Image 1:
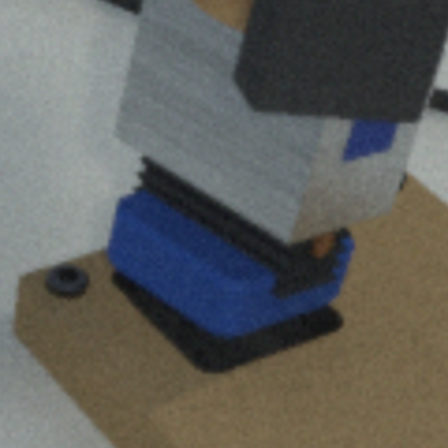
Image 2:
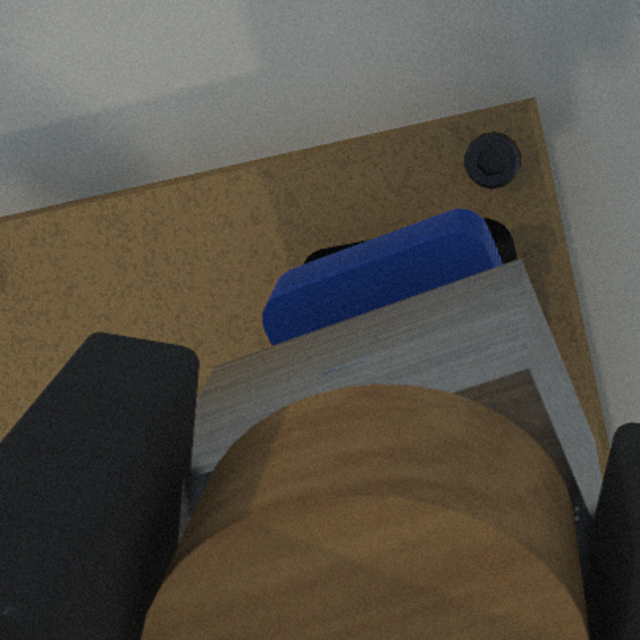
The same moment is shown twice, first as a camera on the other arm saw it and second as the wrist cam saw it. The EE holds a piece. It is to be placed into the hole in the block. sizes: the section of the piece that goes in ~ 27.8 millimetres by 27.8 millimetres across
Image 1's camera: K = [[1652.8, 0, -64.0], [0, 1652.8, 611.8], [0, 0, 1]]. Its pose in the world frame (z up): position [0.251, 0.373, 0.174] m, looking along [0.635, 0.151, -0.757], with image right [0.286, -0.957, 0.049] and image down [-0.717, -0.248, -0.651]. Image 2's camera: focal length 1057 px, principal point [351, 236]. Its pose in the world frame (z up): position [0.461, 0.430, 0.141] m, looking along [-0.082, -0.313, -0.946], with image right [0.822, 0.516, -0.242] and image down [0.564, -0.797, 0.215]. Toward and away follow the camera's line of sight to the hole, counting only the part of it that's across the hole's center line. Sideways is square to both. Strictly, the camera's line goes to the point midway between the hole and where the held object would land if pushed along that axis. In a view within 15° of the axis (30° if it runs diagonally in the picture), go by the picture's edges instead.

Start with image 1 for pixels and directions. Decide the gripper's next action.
Swing the piece's back end 3° left and 9° toward the camera, pivoting on its leading end. Roll it 8° clockwise, as seen from its back end. Shift the piece 1.6 mm right and 1.4 mm away from the camera. Then guide it straight in.

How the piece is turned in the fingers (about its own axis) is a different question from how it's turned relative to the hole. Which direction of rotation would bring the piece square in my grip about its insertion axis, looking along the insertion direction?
Clockwise

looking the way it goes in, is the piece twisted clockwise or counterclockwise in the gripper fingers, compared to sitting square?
counterclockwise
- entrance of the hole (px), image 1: [226, 299]
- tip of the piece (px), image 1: [220, 279]
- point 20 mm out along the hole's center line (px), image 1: [250, 191]
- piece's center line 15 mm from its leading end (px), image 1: [245, 190]
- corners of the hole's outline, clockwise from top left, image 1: [102, 273], [245, 226], [353, 325], [205, 379]
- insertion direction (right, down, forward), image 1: [-0.05, 0.65, 0.76]
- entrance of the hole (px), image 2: [423, 338]
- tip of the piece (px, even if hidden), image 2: [413, 333]
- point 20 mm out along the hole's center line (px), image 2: [391, 393]
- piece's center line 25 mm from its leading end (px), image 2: [397, 436]
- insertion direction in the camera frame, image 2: [0.24, -0.21, 0.95]
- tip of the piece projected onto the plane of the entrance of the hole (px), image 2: [420, 323]
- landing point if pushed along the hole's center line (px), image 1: [215, 302]
